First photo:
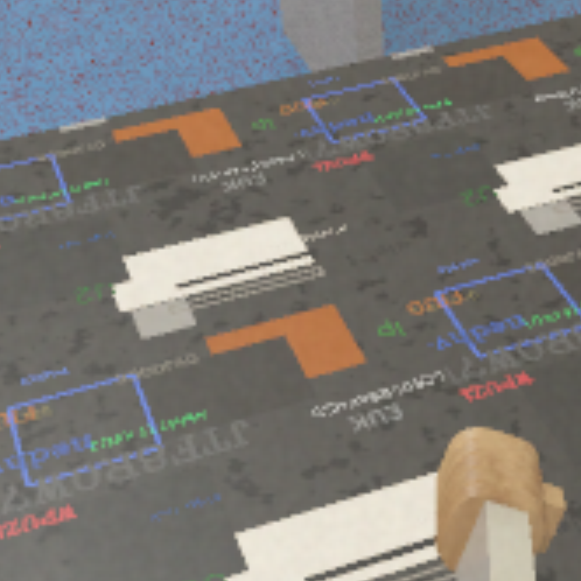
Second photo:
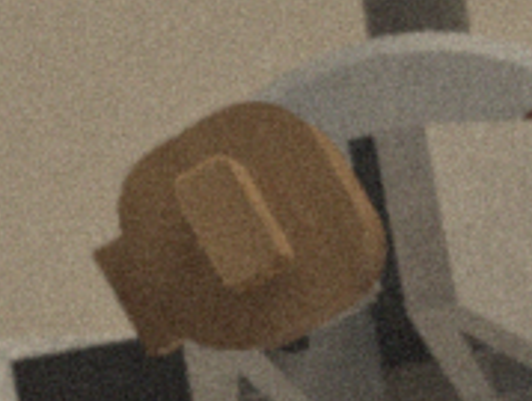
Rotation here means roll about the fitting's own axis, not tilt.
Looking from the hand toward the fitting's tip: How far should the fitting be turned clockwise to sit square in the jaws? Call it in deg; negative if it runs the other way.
-19
